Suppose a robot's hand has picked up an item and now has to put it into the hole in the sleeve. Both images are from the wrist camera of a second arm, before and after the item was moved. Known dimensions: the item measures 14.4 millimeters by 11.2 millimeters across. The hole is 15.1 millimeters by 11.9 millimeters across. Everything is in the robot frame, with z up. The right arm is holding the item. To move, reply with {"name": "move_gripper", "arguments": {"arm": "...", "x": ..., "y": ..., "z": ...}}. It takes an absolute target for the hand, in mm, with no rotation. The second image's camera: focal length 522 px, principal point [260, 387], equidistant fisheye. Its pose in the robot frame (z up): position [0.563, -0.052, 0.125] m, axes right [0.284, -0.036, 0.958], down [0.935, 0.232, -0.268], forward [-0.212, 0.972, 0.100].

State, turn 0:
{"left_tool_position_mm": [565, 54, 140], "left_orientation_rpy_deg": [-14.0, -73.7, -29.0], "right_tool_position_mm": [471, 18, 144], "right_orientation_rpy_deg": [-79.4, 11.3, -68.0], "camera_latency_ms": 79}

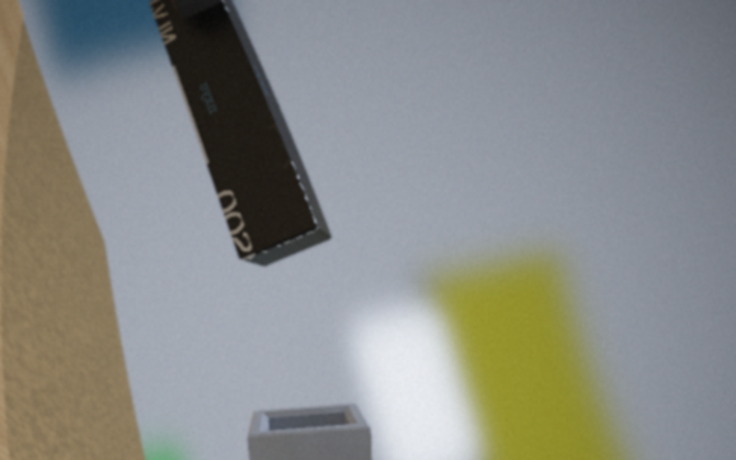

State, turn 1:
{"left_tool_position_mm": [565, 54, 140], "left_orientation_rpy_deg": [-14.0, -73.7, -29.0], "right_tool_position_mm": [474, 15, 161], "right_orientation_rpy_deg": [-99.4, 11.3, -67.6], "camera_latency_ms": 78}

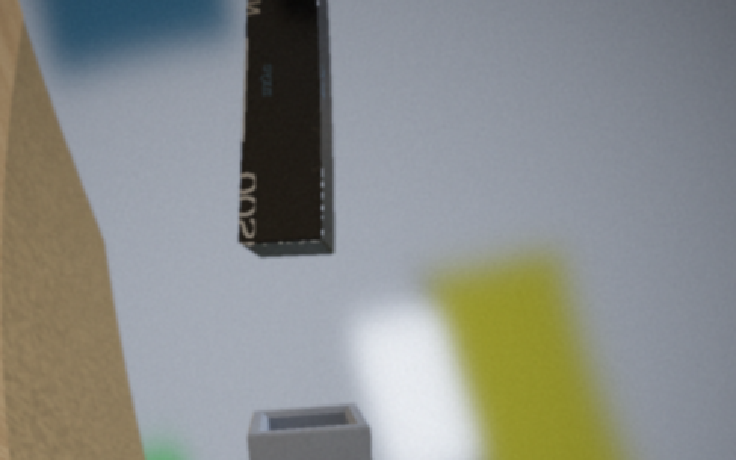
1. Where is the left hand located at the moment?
[565, 54, 140]
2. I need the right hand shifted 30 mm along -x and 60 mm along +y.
{"name": "move_gripper", "arguments": {"arm": "right", "x": 444, "y": 75, "z": 161}}
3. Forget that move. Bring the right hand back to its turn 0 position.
{"name": "move_gripper", "arguments": {"arm": "right", "x": 471, "y": 18, "z": 144}}
